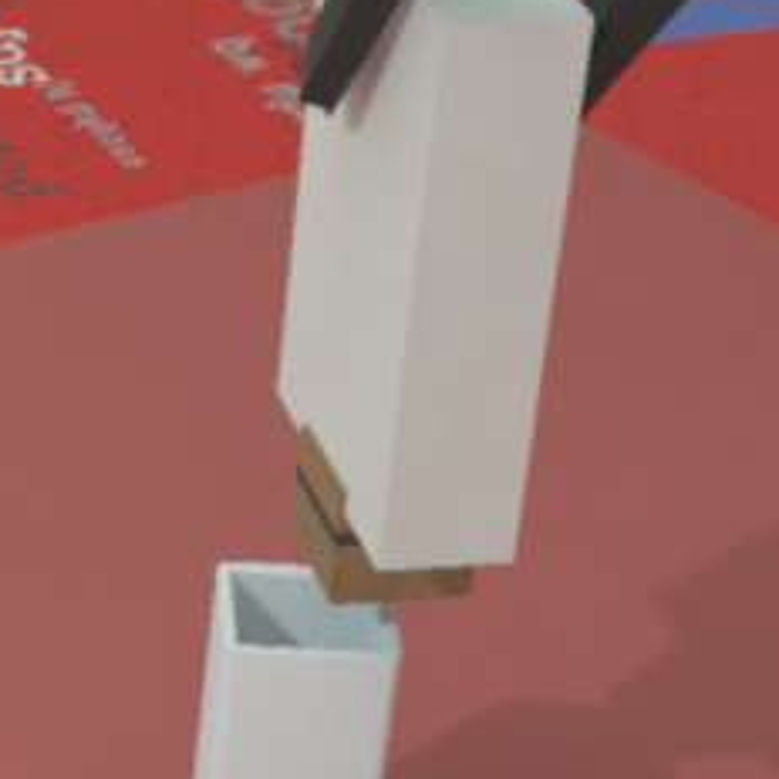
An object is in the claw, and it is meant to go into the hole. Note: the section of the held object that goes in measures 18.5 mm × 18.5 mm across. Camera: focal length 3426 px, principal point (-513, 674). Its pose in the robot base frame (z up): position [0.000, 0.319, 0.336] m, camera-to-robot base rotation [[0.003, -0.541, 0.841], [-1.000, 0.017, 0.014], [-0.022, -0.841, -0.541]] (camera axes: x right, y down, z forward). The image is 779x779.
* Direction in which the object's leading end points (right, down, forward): [0.03, 0.84, 0.54]
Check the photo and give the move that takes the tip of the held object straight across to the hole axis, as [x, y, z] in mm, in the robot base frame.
[-0.1, 8.6, 0.0]
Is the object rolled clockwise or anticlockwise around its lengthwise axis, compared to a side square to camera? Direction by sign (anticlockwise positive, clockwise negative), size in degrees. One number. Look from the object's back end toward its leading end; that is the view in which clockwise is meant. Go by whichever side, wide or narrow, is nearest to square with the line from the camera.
+20
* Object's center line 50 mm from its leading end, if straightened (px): (427, 215)
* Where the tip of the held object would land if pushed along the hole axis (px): (372, 608)
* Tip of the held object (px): (378, 566)
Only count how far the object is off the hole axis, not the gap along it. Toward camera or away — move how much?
2.4 mm toward the camera.
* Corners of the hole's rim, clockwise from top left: (231, 569), (375, 576), (386, 651), (237, 644)
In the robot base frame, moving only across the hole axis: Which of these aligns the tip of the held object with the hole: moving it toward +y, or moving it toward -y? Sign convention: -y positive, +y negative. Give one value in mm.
-8.6
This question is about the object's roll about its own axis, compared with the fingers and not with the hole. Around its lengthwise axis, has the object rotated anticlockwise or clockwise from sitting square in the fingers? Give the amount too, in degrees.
Anticlockwise, 12°
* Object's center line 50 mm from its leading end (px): (422, 215)
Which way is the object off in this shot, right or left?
It's off to the right.
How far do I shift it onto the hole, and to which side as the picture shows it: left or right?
8.2 mm to the left
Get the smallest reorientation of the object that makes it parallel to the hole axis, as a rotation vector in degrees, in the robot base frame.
[1, 0, 0]
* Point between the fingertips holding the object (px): (420, 108)
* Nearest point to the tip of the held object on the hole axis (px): (312, 567)
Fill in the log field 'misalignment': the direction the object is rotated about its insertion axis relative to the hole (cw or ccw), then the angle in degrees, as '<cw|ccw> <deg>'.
ccw 12
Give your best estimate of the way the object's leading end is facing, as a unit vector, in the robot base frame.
[0.00, -0.01, -1.00]
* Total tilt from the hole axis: 1°
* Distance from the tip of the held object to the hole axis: 8.6 mm
